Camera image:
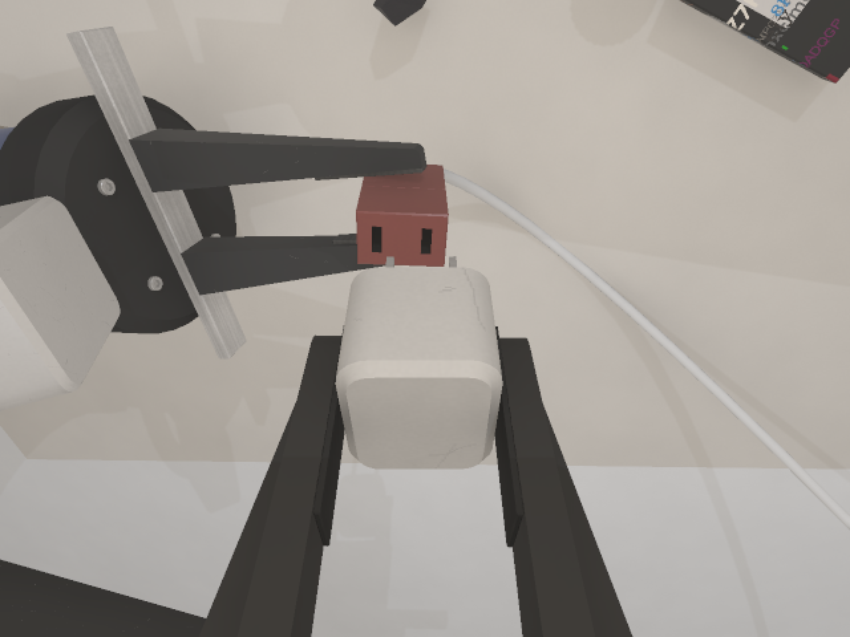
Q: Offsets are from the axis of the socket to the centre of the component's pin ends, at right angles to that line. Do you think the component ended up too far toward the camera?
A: Yes
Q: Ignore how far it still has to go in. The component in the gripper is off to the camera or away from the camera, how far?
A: To the camera, 7.5 mm.
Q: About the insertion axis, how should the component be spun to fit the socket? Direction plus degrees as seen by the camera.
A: CW 3°
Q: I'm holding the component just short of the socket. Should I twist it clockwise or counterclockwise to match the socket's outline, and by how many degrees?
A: Clockwise, 3 degrees.
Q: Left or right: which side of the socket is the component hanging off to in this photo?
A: right
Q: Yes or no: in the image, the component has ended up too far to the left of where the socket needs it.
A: No
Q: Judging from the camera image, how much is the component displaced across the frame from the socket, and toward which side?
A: 4.7 mm toward the right
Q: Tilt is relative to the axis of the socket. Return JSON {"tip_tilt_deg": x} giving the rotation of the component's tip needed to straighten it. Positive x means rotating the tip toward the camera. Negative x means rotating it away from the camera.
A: {"tip_tilt_deg": -8}
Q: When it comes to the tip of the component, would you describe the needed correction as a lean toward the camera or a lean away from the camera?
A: Away
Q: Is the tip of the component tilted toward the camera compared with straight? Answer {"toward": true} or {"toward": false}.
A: {"toward": true}
